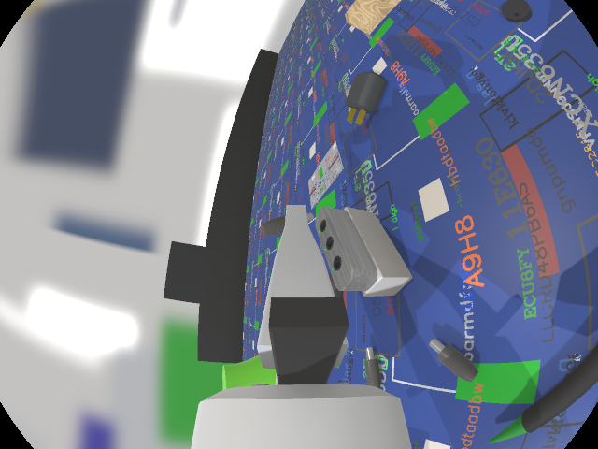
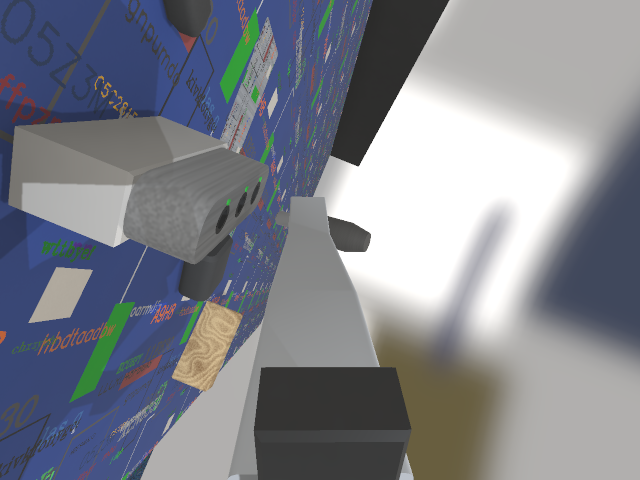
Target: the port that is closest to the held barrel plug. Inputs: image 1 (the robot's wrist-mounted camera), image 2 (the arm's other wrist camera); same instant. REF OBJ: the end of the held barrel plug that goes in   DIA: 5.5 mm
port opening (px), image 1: (323, 225)
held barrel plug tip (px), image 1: (312, 216)
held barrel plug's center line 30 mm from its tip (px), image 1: (272, 227)
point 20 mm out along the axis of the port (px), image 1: (297, 221)
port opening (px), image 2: (255, 193)
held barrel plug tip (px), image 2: (277, 217)
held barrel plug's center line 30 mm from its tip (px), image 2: (349, 237)
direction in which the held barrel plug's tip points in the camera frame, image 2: [-0.88, -0.26, 0.40]
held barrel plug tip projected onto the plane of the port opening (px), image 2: (251, 206)
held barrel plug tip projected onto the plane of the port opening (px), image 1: (326, 219)

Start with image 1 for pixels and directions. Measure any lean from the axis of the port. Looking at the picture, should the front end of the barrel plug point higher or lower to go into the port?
lower

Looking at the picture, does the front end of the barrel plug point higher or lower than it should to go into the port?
higher

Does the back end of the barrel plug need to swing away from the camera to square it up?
Yes

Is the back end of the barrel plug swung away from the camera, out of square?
No

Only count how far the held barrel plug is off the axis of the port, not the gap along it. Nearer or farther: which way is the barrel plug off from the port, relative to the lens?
Nearer

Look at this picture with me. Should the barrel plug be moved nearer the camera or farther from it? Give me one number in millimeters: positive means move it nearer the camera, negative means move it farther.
-3 mm
